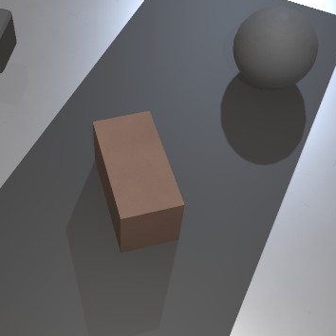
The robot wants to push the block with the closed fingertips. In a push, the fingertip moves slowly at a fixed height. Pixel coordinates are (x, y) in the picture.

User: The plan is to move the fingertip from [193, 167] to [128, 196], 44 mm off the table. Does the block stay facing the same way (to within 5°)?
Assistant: No.
